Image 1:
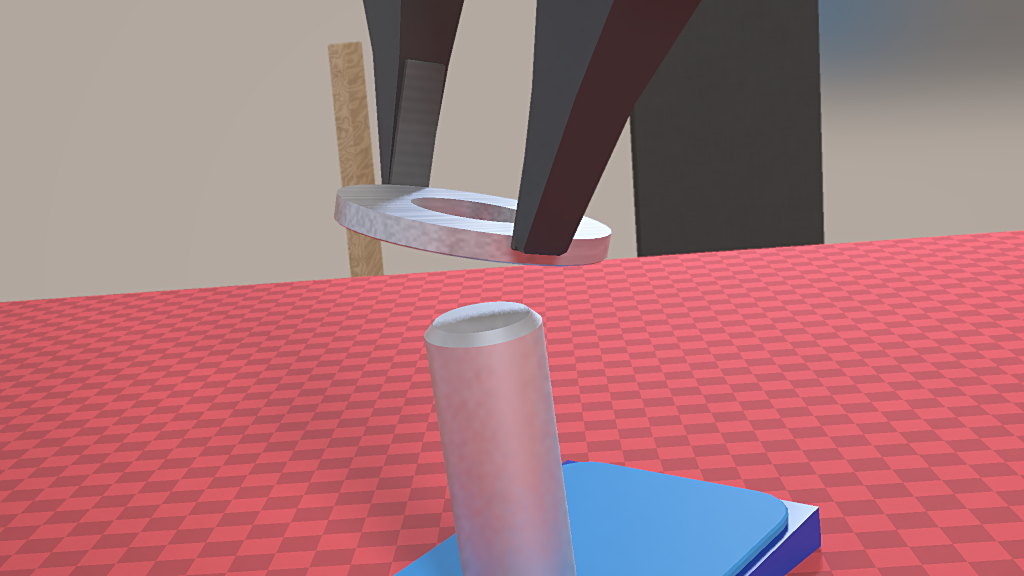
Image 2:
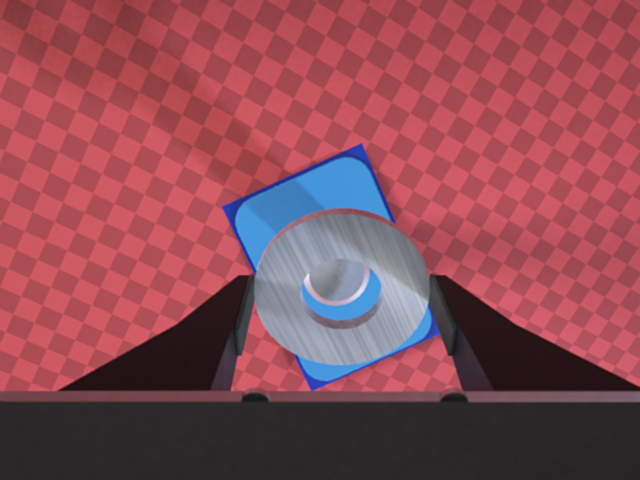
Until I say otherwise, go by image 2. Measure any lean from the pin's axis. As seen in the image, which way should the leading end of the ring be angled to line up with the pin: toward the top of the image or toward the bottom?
bottom
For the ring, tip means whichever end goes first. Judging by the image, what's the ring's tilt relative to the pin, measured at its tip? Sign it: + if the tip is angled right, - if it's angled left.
3°
